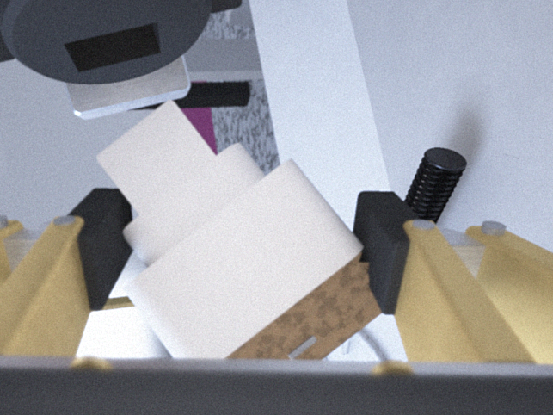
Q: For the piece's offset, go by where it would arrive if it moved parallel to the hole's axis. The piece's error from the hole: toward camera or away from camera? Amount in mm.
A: Toward camera, 1.9 mm.
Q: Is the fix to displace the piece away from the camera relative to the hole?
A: Yes
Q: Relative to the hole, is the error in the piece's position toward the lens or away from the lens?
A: Toward the lens
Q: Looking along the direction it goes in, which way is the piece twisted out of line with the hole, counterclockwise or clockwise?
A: It's twisted 8.2° counterclockwise out of line.
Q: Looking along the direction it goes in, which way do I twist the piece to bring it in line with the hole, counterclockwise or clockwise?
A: Twist it 8.2° clockwise.
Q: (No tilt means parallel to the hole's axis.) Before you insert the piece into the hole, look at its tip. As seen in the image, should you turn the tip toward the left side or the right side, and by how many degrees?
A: The right side, 20.0 degrees
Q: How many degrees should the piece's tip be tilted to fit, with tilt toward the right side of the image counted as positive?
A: 20.0°
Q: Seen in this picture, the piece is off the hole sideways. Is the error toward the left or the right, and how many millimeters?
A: Toward the left, 1.0 mm
